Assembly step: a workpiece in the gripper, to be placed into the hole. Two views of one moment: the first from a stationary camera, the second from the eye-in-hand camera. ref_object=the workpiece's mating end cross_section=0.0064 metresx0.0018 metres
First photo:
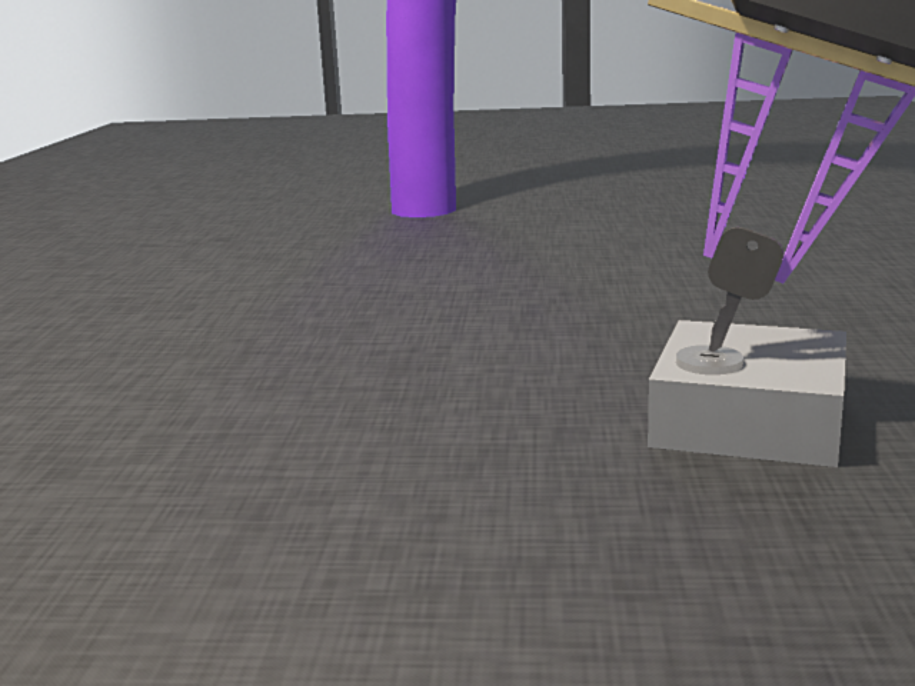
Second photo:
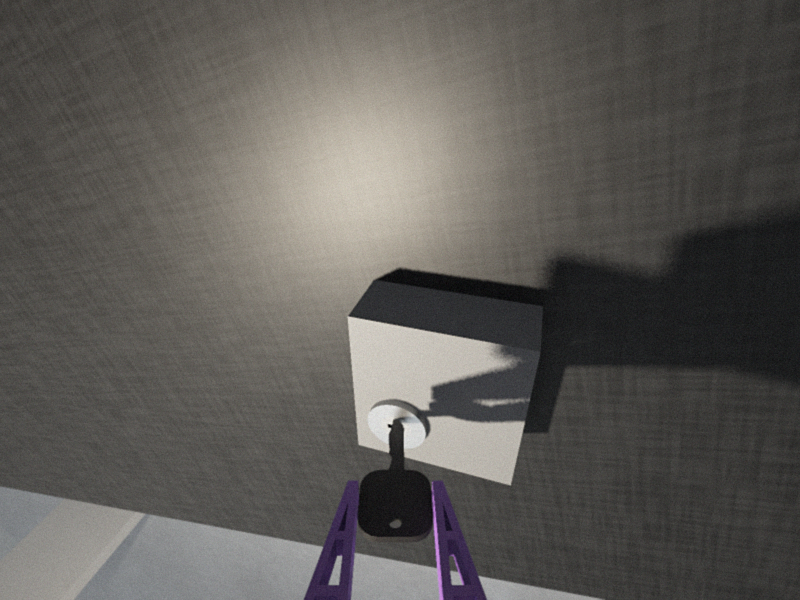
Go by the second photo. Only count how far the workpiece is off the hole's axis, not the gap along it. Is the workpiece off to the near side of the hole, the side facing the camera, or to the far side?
near

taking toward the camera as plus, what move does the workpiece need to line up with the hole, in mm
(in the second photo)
-4.0 mm

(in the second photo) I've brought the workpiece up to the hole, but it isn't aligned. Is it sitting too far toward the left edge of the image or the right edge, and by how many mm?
The left edge, 1.1 mm

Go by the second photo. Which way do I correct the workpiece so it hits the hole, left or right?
right

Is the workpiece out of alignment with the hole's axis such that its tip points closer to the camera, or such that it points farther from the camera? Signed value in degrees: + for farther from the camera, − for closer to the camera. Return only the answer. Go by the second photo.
8

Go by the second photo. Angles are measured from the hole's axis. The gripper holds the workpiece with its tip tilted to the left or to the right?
The tip is tilted to the left.

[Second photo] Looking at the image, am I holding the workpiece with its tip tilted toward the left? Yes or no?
Yes
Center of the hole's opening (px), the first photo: (709, 355)
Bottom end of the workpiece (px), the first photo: (710, 350)
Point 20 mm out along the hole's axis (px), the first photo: (711, 303)
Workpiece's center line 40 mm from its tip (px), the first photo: (750, 251)
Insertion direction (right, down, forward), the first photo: [0.04, 0.94, 0.33]
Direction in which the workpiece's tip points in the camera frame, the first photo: [-0.27, 0.89, 0.36]
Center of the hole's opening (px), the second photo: (396, 427)
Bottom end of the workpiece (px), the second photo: (395, 421)
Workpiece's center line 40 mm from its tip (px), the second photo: (395, 517)
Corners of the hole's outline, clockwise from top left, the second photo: (387, 423), (404, 427), (404, 431), (387, 427)
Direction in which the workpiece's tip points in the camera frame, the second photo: [0.00, -0.48, 0.88]
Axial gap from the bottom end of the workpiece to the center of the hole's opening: 0.5 mm
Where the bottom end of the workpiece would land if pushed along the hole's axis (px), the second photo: (395, 420)
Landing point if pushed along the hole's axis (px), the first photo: (710, 351)
